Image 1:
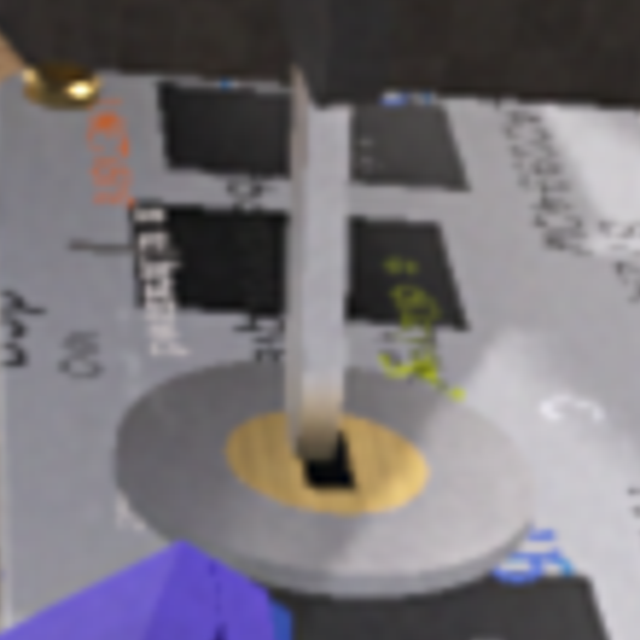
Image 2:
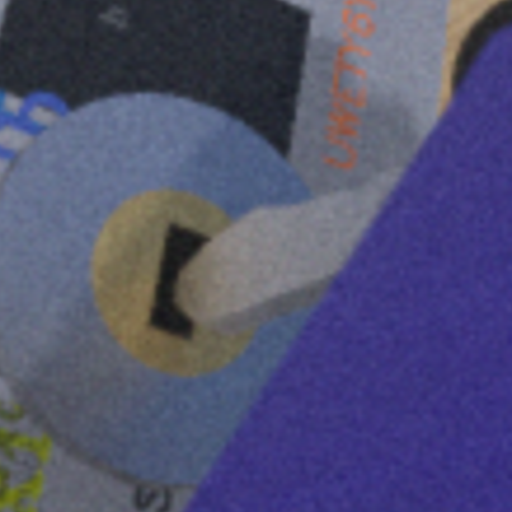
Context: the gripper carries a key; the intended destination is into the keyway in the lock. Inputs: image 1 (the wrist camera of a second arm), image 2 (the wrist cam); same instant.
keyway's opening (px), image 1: (325, 461)
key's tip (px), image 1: (311, 451)
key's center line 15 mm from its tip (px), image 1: (319, 236)
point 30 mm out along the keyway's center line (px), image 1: (398, 14)
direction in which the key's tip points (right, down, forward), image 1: [0.02, 0.83, 0.56]
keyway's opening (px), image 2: (179, 280)
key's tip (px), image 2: (192, 292)
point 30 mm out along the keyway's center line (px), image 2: (458, 124)
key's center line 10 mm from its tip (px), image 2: (288, 253)
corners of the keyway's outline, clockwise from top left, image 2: (168, 221), (210, 237), (191, 342), (147, 327)
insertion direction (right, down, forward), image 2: [-0.66, 0.41, 0.64]
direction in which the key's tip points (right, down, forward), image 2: [-0.73, 0.36, 0.58]
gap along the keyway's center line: 0 mm
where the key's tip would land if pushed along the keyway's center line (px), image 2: (189, 293)
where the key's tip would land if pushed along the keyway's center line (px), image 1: (310, 455)
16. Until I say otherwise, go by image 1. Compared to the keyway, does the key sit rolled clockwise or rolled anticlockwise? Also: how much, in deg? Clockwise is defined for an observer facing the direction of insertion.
4.3° anticlockwise
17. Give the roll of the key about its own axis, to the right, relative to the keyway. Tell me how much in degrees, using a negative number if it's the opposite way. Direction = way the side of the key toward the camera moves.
4.3
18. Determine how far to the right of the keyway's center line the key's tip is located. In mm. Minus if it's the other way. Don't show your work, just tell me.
-1
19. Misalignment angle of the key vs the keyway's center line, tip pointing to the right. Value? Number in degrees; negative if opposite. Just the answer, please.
6.0
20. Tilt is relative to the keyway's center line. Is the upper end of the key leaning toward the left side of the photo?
Yes
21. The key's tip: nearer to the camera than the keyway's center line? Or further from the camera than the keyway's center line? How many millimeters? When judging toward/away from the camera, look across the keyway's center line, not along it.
0 mm
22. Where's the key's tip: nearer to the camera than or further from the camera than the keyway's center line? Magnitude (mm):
0 mm
